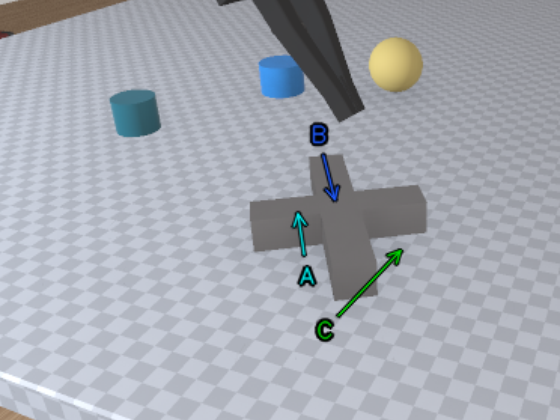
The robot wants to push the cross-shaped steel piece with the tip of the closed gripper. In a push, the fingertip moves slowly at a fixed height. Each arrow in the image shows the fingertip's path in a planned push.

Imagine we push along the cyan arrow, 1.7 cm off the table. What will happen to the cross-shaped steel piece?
It slides, and turns clockwise by about 25° (seen from above).
